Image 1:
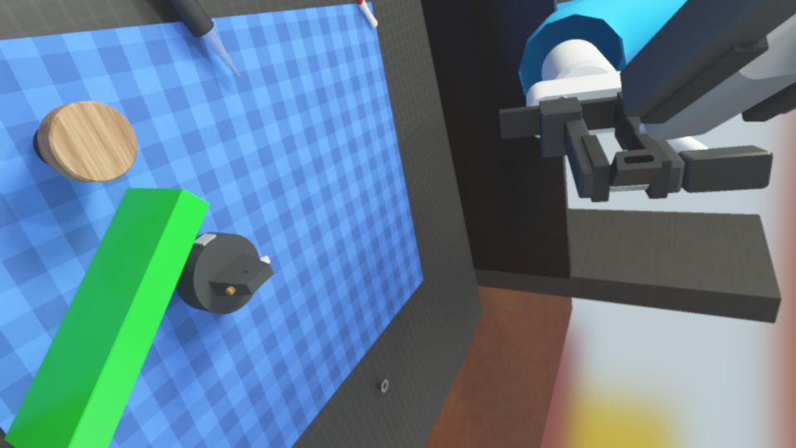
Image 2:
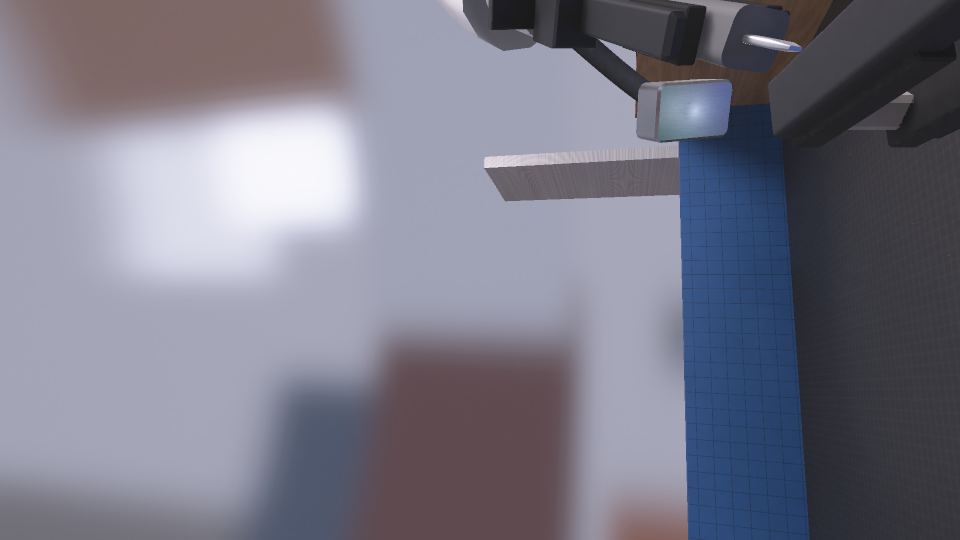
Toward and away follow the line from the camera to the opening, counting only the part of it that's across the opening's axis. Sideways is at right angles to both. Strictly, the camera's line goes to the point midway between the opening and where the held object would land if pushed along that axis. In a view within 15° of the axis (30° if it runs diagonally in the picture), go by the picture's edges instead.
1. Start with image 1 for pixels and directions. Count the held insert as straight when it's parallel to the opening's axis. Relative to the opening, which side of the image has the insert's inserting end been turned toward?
Left
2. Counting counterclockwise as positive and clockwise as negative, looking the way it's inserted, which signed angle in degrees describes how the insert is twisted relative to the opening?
10°
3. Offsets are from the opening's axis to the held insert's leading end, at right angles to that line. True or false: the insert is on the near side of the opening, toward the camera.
False
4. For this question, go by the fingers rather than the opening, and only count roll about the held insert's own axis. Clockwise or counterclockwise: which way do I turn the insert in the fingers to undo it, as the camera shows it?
clockwise
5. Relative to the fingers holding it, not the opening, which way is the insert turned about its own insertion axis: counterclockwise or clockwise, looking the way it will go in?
Counterclockwise
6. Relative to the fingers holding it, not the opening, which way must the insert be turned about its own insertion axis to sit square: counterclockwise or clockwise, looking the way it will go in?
Clockwise
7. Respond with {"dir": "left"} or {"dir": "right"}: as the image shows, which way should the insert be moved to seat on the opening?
{"dir": "right"}
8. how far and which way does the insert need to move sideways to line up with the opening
2.2 mm right
